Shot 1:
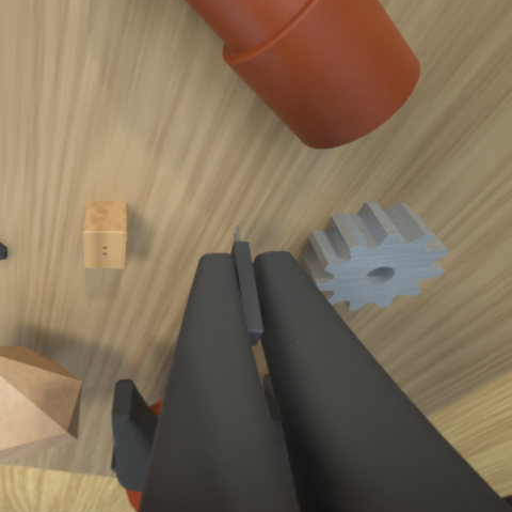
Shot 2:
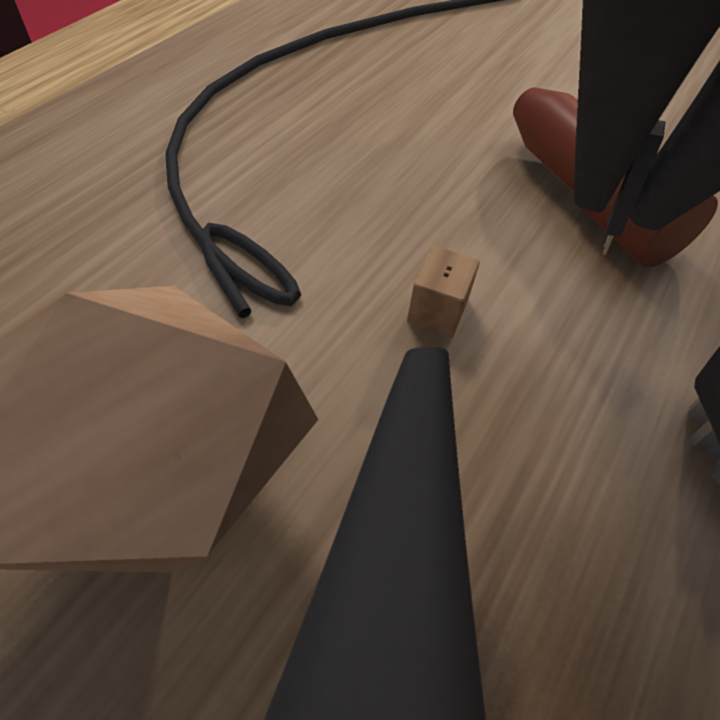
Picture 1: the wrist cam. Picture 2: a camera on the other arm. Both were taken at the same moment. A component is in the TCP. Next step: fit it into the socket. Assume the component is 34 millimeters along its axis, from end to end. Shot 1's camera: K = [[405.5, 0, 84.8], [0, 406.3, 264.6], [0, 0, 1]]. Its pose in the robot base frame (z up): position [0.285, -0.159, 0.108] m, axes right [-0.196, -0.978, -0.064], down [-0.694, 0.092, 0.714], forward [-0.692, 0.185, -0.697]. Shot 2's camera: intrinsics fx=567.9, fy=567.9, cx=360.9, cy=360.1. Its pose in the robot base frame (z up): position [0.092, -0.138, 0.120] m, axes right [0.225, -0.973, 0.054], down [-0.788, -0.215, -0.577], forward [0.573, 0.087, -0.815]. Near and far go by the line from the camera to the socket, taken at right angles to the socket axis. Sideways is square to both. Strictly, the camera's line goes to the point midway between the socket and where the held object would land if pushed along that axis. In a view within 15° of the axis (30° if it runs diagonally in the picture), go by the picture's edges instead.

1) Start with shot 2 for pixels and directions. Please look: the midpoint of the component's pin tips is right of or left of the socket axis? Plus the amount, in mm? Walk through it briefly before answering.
Leading end at x=604, y=249, socket at x=447, y=271
Gap along the axis ≈ 8.0 mm
Pushed straight in, it lands at x=592, y=272
Its miss has a component of 134.9 px right
Scale that way ≈ 3.93 px/mm
Offset = 134.9 / 3.93 = 34.3 mm
Answer: right, 34.3 mm
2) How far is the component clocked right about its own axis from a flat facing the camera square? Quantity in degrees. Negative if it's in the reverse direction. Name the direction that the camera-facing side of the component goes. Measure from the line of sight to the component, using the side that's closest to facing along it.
8
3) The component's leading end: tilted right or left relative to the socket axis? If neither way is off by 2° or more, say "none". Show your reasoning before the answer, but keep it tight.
Leading end at x=604, y=249
30 mm back along its center line: x=649, y=143
If it were straight, that would be at x=663, y=143
The difference has a component of 13.4 px left
At about 5.07 px/mm, that's 13.4 / 5.07 = 2.6 mm
Its rear end leans asin(2.6 / 30) = 5° that way, so its leading end points right
Answer: right
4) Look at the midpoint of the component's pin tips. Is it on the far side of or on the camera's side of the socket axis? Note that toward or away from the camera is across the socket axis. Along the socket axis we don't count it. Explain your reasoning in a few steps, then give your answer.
Shot 2: leading end at x=604, y=249, socket at x=447, y=271
Shot 1: leading end at x=235, y=230, socket at x=105, y=251
Let g be the gap along the axis, d the offset away from shot 2's camera, and s the offset to the right in shot 2
s ≈ 34.3 mm
In shot 2 it looks 13.9 mm out along the axis: 0.71 g + 0.69 d - 0.11 s = 13.9
In shot 1 it looks -7.0 mm out along the axis: 0.69 g - 0.72 d = -7.0
Solving: g = 8.0 mm, d = 17.4 mm
Answer: far side
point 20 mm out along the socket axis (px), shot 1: x=103, y=300
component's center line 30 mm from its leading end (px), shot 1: x=249, y=324
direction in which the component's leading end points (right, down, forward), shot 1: [0.15, -0.73, 0.66]
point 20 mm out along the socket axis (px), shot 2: x=463, y=210
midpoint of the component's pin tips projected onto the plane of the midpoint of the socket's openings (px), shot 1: x=230, y=211
